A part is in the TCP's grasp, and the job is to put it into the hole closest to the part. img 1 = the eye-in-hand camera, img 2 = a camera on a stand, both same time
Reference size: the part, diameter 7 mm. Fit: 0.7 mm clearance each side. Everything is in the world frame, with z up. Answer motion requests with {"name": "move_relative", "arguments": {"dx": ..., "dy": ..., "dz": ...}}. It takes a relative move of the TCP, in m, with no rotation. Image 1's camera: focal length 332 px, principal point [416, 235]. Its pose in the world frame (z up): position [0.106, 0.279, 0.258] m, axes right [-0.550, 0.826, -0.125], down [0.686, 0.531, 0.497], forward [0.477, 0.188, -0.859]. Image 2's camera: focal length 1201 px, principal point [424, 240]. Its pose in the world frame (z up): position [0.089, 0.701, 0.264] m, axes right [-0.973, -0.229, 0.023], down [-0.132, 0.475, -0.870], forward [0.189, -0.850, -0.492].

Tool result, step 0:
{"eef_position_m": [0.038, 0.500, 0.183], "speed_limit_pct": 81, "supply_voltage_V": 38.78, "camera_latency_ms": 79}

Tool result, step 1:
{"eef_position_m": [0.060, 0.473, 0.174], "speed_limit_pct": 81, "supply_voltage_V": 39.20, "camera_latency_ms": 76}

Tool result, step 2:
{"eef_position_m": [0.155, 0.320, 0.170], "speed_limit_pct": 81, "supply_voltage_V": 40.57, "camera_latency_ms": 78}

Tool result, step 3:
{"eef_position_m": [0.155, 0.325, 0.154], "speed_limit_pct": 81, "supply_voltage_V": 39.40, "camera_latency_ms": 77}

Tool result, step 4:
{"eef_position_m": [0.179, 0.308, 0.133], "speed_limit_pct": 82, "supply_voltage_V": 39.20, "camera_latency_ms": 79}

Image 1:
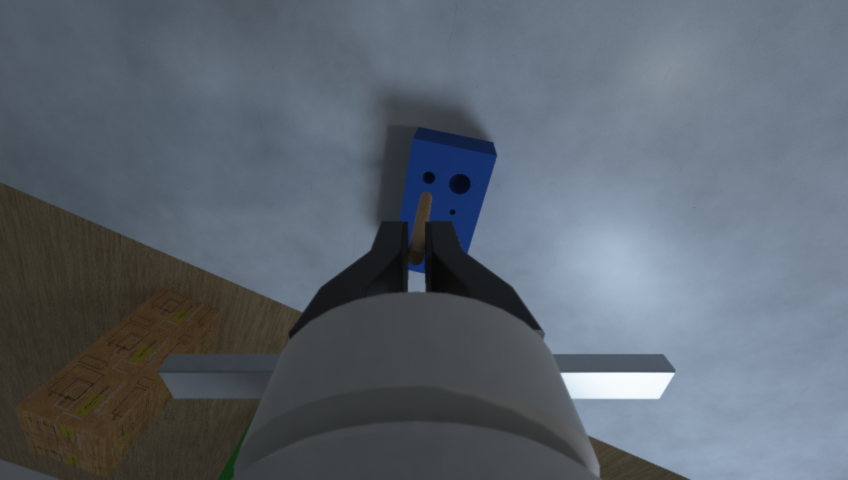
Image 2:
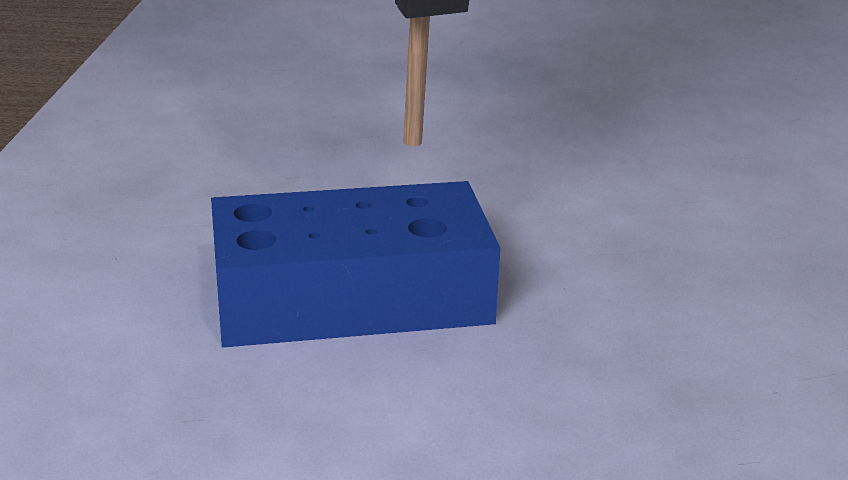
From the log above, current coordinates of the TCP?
[0.179, 0.308, 0.133]
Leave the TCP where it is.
{"name": "move_relative", "arguments": {"dx": 0.000, "dy": 0.000, "dz": 0.000}}
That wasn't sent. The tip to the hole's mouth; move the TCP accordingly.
{"name": "move_relative", "arguments": {"dx": -0.002, "dy": -0.002, "dz": -0.026}}
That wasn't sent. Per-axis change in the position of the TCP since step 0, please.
[0.141, -0.192, -0.050]
